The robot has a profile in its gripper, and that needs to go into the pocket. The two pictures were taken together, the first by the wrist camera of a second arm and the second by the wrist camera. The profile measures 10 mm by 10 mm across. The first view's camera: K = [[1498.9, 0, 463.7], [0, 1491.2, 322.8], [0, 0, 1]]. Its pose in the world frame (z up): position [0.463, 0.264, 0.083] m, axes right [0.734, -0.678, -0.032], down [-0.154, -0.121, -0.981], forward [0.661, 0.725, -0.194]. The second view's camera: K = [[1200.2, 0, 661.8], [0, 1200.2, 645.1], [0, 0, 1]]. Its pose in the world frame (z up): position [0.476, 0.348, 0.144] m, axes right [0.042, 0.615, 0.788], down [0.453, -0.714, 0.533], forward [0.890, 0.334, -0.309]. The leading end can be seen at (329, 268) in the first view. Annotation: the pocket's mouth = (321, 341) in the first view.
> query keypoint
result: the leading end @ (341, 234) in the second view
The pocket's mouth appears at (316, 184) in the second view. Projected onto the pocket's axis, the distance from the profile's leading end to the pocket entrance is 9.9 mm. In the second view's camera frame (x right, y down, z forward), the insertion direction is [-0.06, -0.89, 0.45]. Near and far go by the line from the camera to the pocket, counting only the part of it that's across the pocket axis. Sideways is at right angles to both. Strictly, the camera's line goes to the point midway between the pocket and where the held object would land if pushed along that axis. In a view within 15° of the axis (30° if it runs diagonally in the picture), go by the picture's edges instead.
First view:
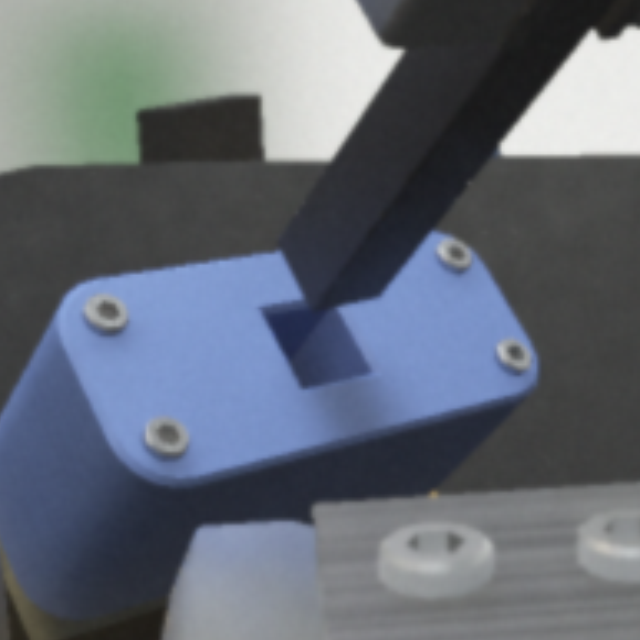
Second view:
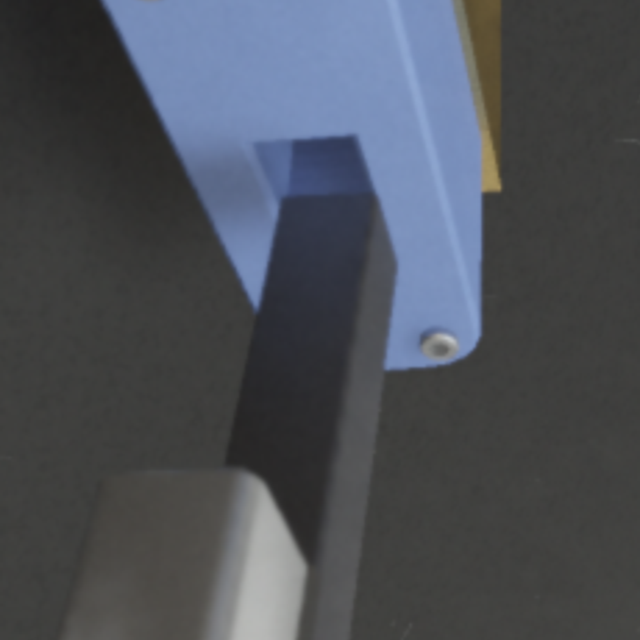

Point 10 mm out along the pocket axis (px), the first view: (358, 293)
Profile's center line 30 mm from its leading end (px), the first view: (446, 107)
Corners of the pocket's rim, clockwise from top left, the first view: (265, 311), (337, 298), (376, 370), (305, 386)
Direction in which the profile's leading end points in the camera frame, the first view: [-0.46, 0.51, 0.72]
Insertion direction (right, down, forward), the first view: [-0.49, 0.56, 0.67]
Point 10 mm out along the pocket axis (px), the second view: (309, 252)
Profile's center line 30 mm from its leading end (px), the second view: (302, 459)
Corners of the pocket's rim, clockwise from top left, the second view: (251, 148), (351, 140), (377, 218), (283, 225)
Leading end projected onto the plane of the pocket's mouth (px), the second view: (347, 166)
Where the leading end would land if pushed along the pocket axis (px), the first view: (293, 316)
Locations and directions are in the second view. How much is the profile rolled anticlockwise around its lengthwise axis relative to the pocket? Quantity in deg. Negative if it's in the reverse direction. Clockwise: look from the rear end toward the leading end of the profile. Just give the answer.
0
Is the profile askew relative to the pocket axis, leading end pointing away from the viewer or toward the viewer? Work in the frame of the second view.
Away
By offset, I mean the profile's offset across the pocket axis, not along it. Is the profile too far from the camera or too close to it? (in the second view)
Too close to the camera, by 3 mm.
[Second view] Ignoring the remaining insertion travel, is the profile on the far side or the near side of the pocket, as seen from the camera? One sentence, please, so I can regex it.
It is on the near side.
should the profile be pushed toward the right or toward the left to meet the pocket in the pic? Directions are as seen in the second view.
toward the left
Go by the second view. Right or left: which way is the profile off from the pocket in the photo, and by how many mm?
Right, 3 mm
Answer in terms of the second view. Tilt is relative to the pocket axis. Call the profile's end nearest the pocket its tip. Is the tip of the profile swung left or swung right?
It's swung right.
